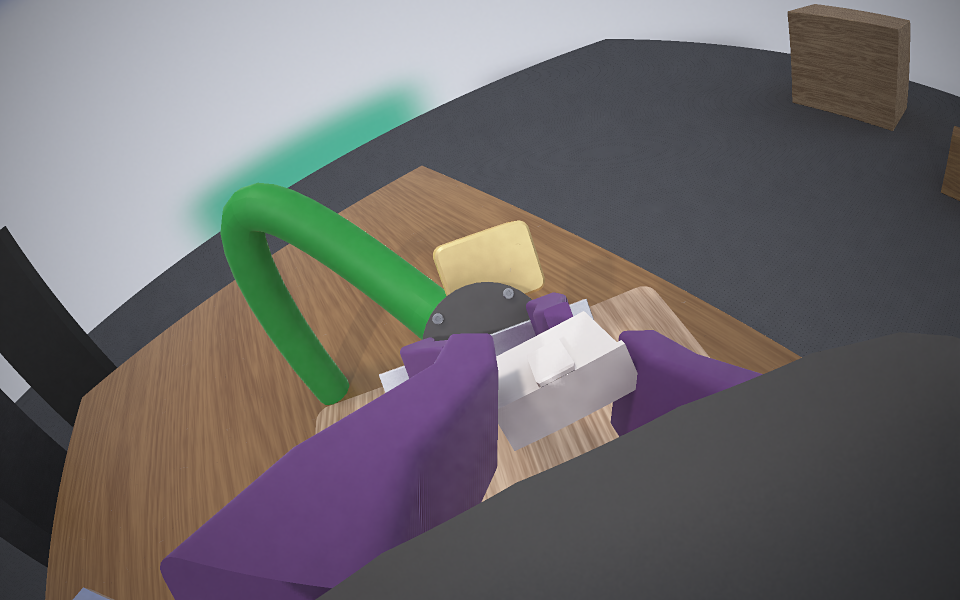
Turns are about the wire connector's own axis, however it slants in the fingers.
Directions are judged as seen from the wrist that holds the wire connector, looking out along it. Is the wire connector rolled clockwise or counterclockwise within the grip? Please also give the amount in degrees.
counterclockwise, 28°
